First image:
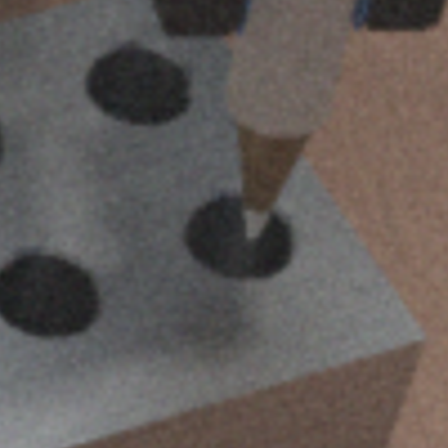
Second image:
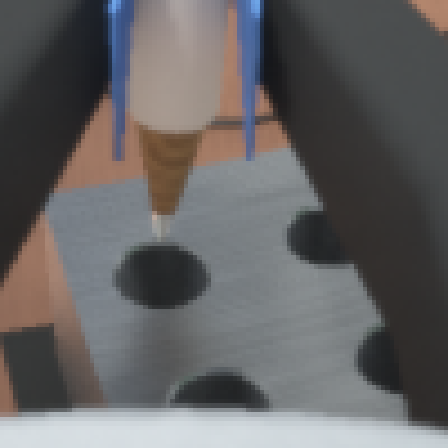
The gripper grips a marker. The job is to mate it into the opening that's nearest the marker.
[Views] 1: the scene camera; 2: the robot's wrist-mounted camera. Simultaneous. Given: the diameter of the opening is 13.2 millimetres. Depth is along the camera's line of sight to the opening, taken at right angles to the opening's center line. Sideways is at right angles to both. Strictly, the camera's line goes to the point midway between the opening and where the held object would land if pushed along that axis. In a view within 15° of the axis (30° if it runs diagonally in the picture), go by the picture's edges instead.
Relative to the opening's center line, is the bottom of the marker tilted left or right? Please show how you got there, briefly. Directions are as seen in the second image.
Bottom at [161, 238]
30 mm back along its center line: [174, 80]
If it were straight, that would be at [160, 79]
The difference has a component of 14.6 px right
At about 7.64 px/mm, that's 14.6 / 7.64 = 1.9 mm
Its top leans asin(1.9 / 30) = 4° that way, so its bottom points left
Answer: Left
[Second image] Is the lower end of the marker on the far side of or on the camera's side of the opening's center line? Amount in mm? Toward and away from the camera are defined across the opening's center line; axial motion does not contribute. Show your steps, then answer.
The second image: bottom at [161, 238], opening at [161, 273]
The first image: bottom at [252, 236], opening at [239, 235]
Let g be the gap along the axis, d the offset away from the second image's camera, and s the offset to the right in the second image
s ≈ 0.0 mm
In the second image it looks 5.4 mm out along the axis: 0.68 g + 0.73 d = 5.4
In the first image it looks 0.3 mm out along the axis: 0.65 g - 0.69 d - 0.31 s = 0.3
Solving: g = 4.2 mm, d = 3.5 mm
Answer: Far side, 3.5 mm
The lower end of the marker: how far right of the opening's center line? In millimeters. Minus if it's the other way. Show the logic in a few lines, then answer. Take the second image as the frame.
Bottom at [161, 238], opening at [161, 273]
Gap along the axis ≈ 4.2 mm
Pushed straight in, it lands at [161, 257]
Its miss has a component of 0.0 px left
Scale that way ≈ 6.82 px/mm
Offset = 0.0 / 6.82 = 0.0 mm
Answer: 0.0
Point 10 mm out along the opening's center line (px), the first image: [254, 183]
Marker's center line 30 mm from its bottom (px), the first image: [283, 74]
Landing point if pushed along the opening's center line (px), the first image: [245, 257]
